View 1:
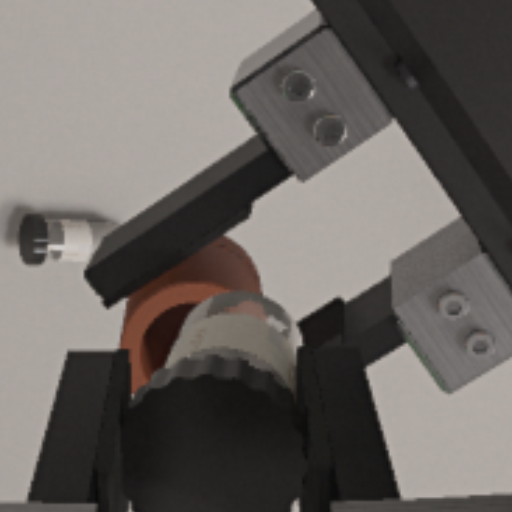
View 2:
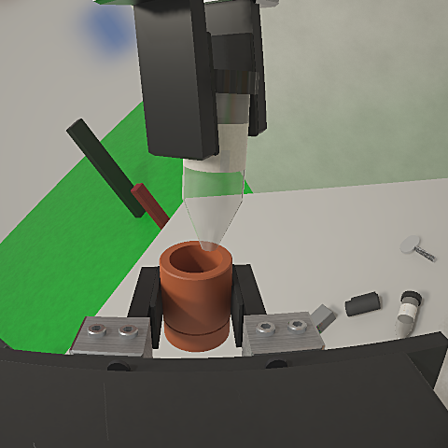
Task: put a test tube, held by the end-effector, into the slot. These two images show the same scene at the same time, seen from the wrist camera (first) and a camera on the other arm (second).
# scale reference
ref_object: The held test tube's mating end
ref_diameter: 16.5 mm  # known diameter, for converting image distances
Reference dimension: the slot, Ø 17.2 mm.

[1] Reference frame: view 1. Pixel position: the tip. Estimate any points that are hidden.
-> [250, 313]
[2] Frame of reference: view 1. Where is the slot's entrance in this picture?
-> [195, 354]
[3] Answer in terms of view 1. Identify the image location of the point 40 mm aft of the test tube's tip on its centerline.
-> [218, 430]
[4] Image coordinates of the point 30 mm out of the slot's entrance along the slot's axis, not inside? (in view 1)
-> [195, 436]
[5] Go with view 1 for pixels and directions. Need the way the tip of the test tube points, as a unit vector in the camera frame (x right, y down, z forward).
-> [0.19, -0.14, 0.97]
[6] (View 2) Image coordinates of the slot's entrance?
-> [195, 258]
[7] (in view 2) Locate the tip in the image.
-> [209, 248]
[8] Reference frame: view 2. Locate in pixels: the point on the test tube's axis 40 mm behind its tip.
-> [217, 104]
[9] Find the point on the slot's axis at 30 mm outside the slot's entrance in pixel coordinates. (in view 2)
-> [193, 170]
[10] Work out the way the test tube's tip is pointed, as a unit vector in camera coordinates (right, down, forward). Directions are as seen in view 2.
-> [-0.03, 0.97, 0.26]
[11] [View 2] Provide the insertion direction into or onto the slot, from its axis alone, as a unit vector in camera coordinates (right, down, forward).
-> [0.05, 0.93, 0.36]
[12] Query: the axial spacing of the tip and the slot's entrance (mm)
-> 11 mm
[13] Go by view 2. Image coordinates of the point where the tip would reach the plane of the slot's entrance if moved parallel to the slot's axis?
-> [209, 279]
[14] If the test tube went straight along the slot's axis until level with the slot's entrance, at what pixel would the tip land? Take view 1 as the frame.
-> [246, 290]
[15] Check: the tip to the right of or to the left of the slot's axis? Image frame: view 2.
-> Right
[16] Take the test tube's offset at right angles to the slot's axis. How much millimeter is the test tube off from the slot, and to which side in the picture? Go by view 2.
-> 4 mm to the right
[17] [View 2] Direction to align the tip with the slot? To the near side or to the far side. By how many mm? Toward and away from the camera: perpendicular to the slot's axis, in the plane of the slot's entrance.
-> Far side, 12 mm
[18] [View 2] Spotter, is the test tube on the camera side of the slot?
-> Yes
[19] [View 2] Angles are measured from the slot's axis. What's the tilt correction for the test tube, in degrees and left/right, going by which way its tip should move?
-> 4.0° right
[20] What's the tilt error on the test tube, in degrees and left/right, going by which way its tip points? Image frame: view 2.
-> 4.0° left
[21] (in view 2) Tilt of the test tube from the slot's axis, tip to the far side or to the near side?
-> Near side
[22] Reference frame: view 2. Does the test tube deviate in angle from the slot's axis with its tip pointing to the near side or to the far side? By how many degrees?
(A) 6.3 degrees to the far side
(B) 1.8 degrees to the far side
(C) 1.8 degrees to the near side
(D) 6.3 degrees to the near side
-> D
